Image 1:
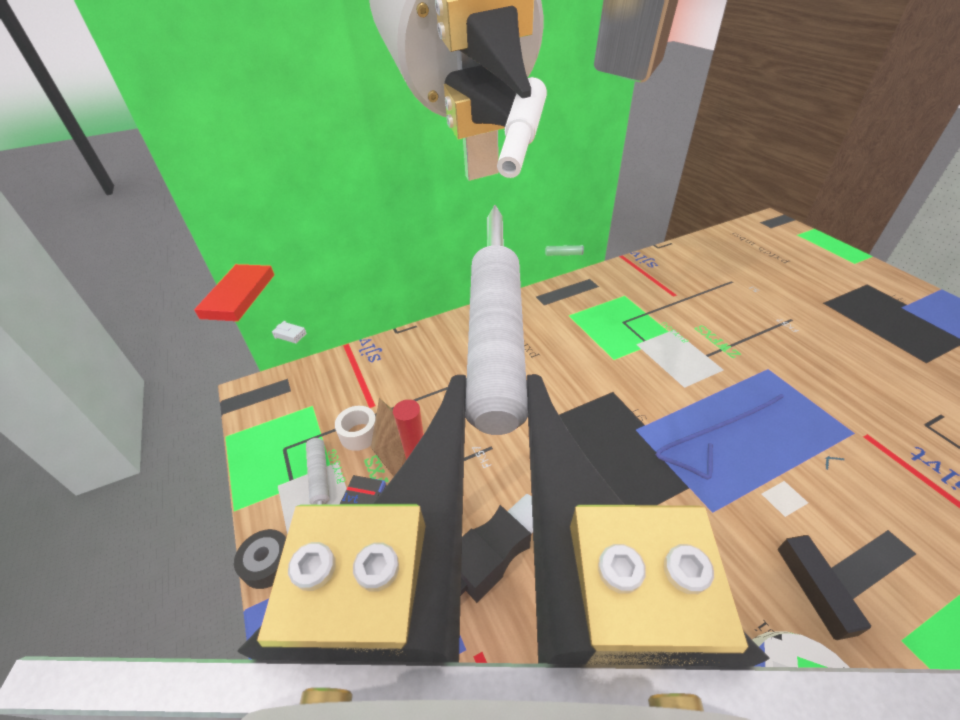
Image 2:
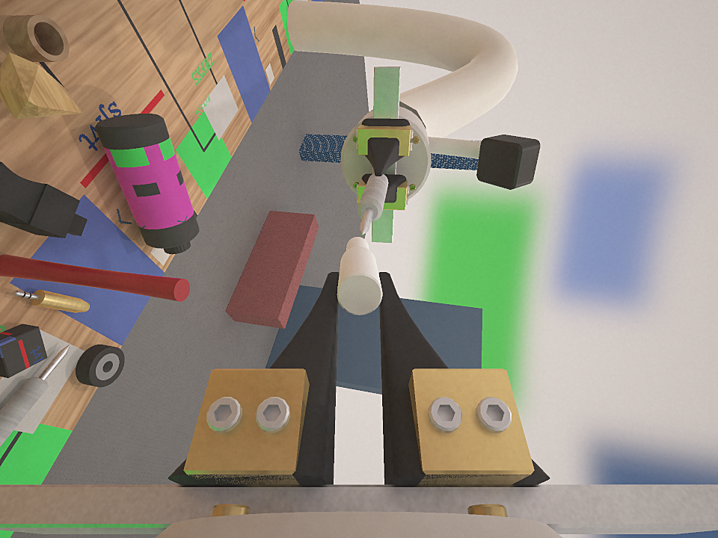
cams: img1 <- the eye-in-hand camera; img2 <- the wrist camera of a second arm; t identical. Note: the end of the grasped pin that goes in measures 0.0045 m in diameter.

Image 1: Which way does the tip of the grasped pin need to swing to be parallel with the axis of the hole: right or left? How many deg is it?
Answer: Right, 10 degrees

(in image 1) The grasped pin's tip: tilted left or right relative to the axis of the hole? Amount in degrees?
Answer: Left, 10 degrees

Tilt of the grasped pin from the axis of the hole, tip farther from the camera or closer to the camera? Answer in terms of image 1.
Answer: Farther

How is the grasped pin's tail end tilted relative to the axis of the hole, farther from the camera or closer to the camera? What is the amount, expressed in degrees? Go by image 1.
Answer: Closer, 12 degrees

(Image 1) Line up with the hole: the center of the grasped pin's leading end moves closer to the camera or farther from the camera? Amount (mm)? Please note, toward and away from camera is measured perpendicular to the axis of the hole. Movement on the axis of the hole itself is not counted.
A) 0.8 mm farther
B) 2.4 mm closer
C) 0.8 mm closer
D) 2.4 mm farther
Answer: D

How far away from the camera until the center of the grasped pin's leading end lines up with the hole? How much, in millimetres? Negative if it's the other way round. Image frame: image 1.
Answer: +2.4

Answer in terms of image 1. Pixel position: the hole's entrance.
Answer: (508, 167)

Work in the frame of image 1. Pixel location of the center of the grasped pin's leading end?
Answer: (494, 206)

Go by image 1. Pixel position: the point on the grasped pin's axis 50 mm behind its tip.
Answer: (495, 320)

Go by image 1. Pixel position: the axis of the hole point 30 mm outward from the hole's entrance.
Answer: (489, 228)

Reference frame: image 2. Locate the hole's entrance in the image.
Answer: (357, 247)

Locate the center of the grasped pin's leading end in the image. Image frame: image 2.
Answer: (362, 234)

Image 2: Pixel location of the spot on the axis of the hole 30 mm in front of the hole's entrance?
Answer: (356, 231)

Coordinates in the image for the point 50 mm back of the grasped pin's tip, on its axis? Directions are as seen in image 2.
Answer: (373, 196)

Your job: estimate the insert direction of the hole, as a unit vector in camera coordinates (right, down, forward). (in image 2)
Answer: [0.02, 0.30, -0.95]

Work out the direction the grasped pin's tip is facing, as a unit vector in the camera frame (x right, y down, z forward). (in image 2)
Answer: [-0.13, 0.50, -0.86]

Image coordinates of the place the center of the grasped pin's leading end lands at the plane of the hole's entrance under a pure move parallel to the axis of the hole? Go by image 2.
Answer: (364, 247)

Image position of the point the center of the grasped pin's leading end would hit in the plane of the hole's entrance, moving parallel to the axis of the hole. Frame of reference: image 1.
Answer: (509, 160)

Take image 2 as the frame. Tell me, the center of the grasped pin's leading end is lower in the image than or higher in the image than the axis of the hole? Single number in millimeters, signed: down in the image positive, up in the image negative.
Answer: -0.1

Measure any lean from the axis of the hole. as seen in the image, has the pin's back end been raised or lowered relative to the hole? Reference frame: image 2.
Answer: it's been raised.

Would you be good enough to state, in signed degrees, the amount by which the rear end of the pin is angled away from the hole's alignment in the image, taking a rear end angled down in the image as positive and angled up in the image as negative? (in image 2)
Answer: -12°
